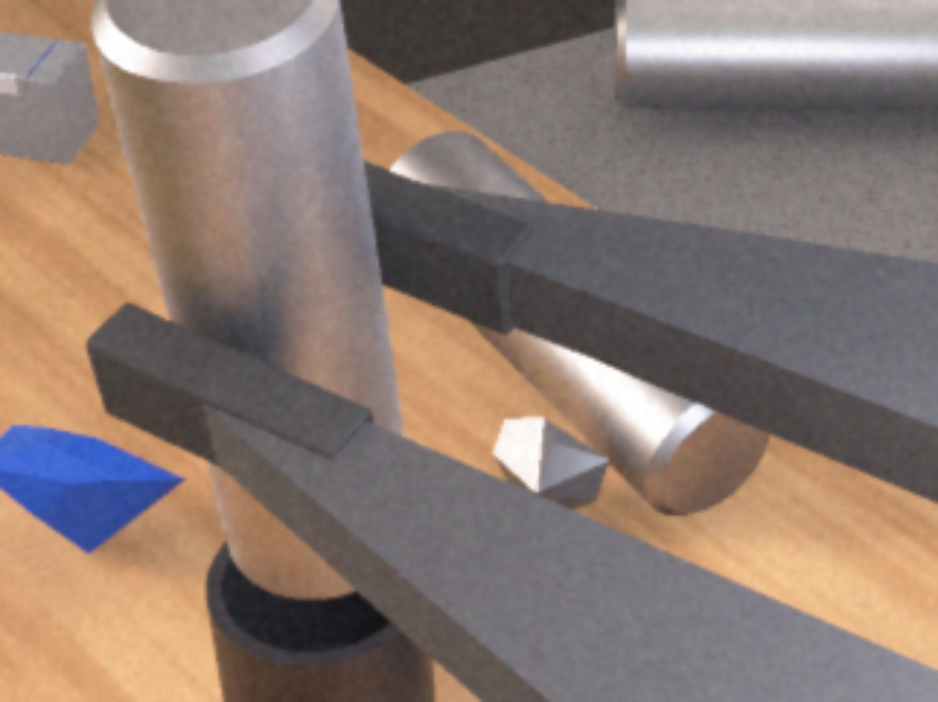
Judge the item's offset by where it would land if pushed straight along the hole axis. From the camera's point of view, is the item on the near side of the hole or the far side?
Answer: The far side.

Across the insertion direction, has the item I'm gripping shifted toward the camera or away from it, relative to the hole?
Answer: It has shifted away from the camera.

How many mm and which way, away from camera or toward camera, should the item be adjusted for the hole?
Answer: 1.8 mm toward the camera.

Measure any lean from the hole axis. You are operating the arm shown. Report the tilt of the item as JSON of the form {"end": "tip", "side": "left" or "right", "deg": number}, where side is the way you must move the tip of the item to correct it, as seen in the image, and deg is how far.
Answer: {"end": "tip", "side": "left", "deg": 3.6}

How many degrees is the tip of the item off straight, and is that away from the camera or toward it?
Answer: 4.7°, away from the camera

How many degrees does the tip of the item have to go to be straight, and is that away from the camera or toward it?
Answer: 4.7°, toward the camera

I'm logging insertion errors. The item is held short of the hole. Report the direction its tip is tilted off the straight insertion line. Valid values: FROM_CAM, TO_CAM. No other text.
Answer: FROM_CAM

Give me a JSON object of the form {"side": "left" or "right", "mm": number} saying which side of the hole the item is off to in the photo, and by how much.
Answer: {"side": "right", "mm": 1.6}
